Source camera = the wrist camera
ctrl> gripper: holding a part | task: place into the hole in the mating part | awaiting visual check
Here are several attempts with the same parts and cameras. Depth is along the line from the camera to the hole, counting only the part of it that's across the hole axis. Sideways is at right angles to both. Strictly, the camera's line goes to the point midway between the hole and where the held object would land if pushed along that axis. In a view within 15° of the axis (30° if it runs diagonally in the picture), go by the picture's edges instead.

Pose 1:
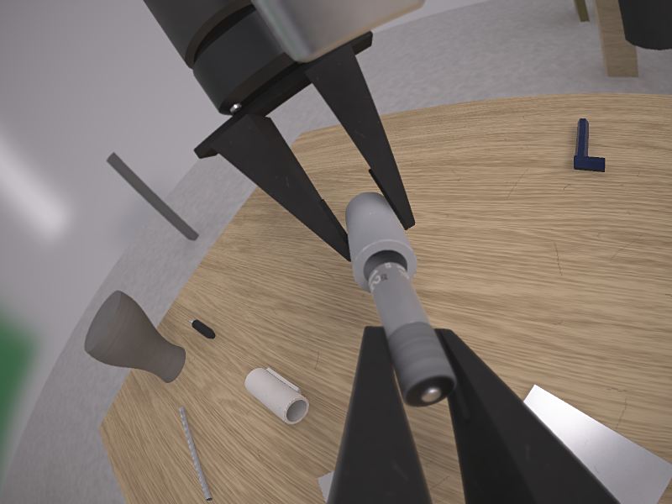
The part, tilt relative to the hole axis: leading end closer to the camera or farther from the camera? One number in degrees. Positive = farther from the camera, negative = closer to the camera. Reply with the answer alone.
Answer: -2
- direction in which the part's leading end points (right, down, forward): [-0.09, -0.50, 0.86]
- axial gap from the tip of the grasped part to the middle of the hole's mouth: 7 mm

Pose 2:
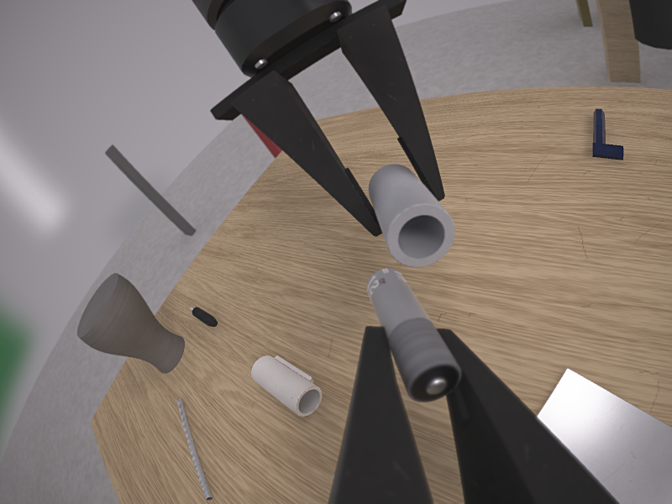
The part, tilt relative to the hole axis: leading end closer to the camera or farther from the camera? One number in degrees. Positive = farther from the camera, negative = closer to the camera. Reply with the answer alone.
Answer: +3
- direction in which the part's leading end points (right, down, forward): [-0.12, -0.40, 0.91]
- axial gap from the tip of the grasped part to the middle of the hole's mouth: 2 mm

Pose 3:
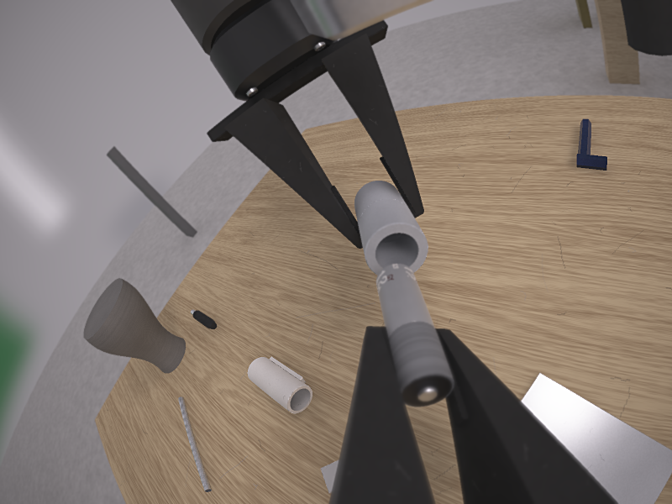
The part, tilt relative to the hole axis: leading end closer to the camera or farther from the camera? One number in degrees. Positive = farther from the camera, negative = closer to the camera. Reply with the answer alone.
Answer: 0
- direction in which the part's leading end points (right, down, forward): [-0.02, -0.48, 0.87]
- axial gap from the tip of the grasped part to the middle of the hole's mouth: 11 mm

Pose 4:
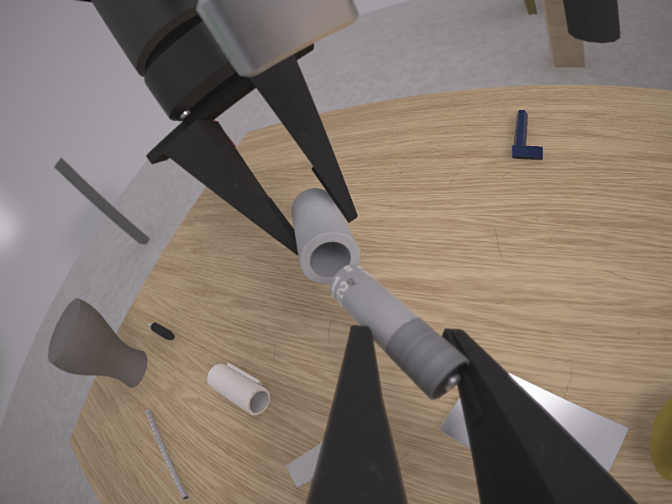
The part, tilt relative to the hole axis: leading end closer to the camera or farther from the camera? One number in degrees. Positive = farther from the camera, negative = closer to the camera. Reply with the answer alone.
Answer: -9
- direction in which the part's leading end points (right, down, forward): [-0.52, -0.47, 0.71]
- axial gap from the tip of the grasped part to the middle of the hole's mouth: 22 mm

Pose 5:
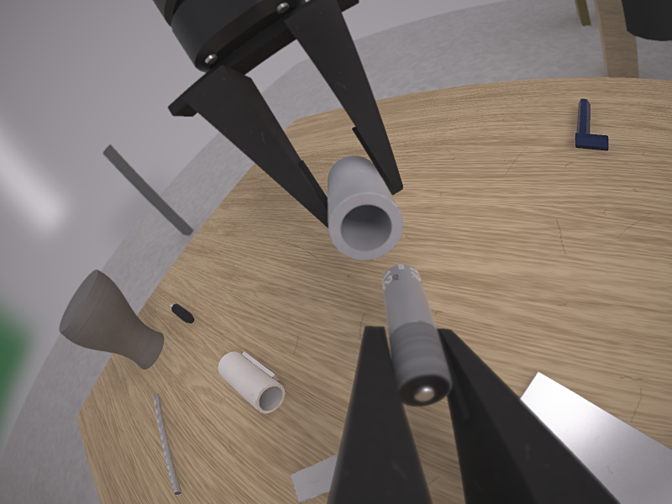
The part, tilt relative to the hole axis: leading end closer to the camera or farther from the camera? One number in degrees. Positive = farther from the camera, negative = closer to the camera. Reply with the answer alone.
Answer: +2
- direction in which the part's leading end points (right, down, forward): [0.04, -0.48, 0.88]
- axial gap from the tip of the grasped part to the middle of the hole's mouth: 1 mm

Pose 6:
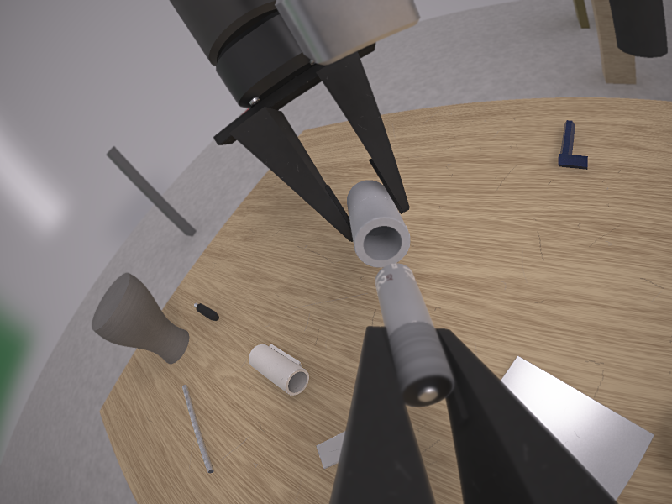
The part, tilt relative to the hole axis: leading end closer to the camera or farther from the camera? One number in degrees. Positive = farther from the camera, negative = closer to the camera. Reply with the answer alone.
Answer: 0
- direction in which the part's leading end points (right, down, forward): [-0.03, -0.49, 0.87]
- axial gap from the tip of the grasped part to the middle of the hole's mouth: 28 mm

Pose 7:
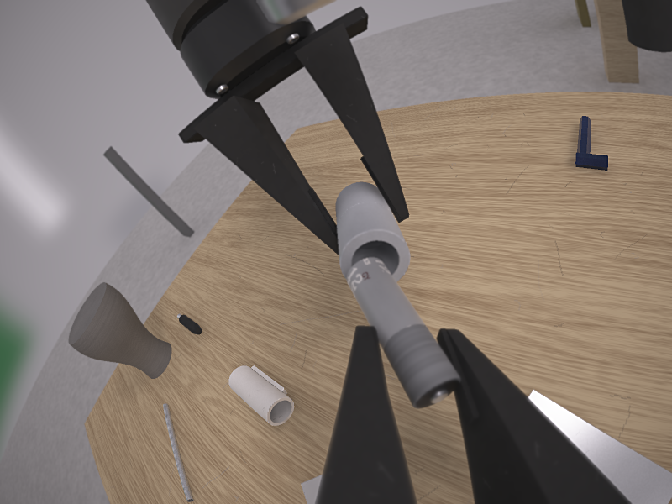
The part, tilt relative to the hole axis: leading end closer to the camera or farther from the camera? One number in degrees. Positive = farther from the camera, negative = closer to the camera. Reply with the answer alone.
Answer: -13
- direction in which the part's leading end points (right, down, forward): [-0.32, -0.59, 0.74]
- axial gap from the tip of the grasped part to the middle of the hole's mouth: 2 mm
